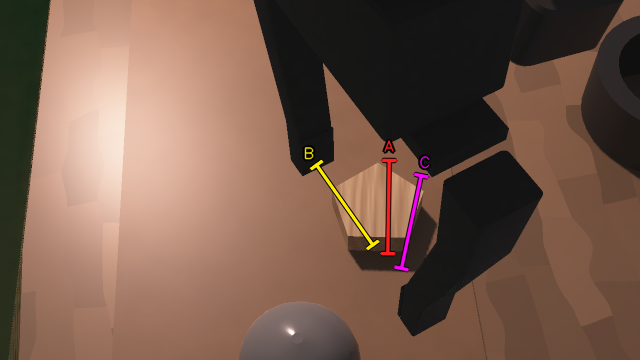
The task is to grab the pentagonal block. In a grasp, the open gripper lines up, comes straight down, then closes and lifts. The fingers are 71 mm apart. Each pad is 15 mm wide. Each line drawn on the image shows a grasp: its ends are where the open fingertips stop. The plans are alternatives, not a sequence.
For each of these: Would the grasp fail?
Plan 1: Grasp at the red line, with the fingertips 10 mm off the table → No
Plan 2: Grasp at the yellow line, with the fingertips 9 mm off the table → Yes
